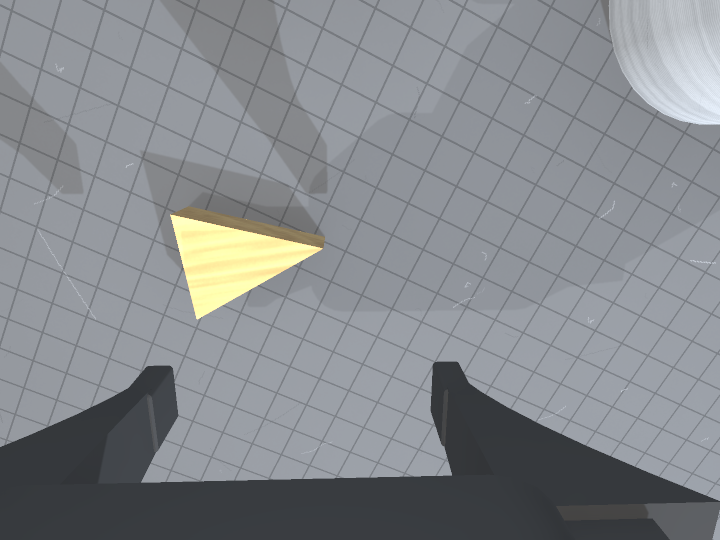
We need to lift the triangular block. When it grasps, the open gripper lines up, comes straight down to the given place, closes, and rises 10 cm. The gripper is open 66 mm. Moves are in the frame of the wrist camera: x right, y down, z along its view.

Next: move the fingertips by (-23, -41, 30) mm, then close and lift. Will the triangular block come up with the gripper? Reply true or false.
true

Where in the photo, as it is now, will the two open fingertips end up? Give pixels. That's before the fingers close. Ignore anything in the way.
(140, 240) and (346, 239)

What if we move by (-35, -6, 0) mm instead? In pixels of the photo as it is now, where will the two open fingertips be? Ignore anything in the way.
(40, 369) and (298, 365)

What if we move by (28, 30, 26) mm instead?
(299, 465) and (508, 460)

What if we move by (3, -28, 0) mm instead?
(188, 281) and (442, 279)

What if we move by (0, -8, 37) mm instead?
(219, 339) and (414, 336)

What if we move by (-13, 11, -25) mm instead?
(67, 473) and (388, 466)

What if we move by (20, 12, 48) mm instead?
(285, 390) and (467, 387)
